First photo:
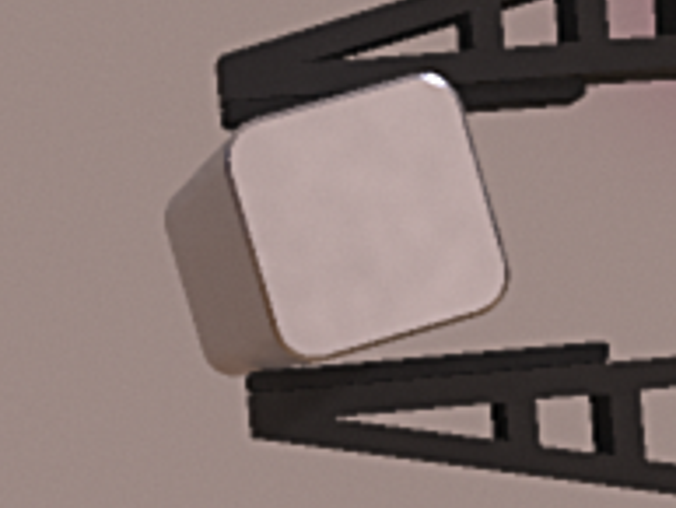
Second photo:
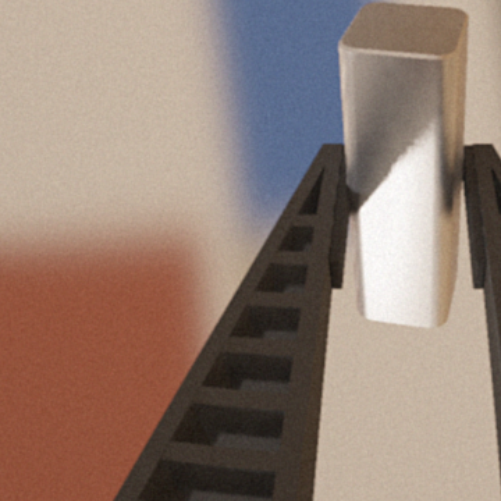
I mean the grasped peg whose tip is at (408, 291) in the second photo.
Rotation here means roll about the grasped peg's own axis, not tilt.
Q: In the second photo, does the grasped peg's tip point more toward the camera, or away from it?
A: away

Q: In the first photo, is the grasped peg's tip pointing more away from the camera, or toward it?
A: toward

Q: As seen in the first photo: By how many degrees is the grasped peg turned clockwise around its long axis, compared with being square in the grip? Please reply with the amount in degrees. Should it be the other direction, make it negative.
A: -11.4
